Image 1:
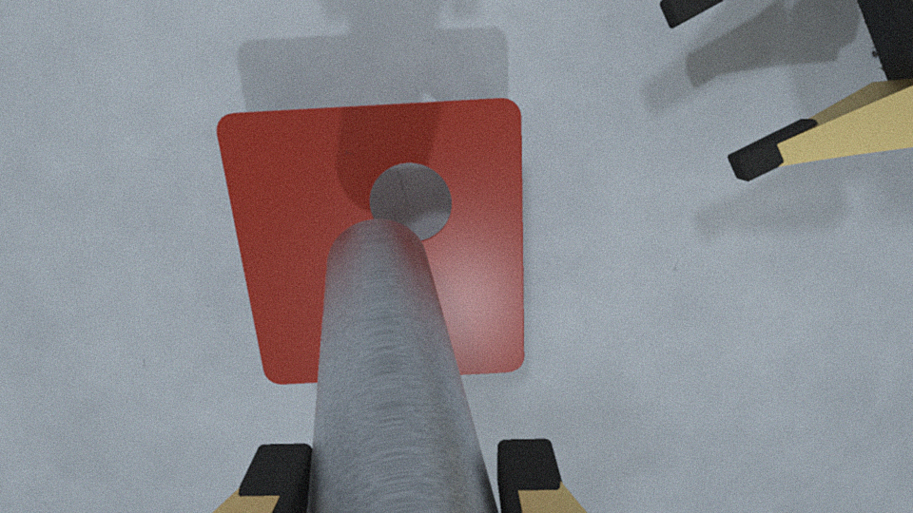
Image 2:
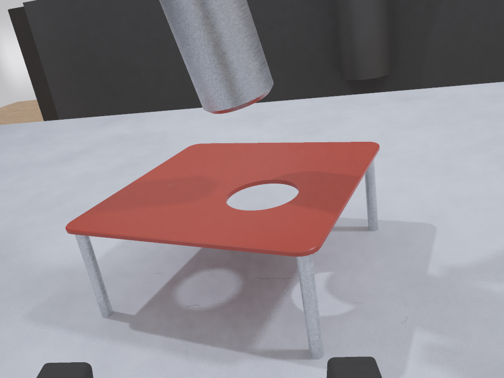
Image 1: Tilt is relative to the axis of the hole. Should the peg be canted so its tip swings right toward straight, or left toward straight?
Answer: Right
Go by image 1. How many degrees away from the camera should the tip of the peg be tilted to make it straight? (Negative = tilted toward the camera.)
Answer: 4°
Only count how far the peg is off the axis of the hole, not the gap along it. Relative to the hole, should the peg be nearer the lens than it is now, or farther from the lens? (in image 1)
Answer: Nearer
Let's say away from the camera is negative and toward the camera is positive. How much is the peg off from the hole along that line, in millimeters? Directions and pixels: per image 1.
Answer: -9.8 mm
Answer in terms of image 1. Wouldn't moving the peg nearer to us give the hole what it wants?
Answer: Yes
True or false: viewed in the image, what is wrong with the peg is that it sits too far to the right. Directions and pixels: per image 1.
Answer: False
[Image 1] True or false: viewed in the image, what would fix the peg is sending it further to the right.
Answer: True
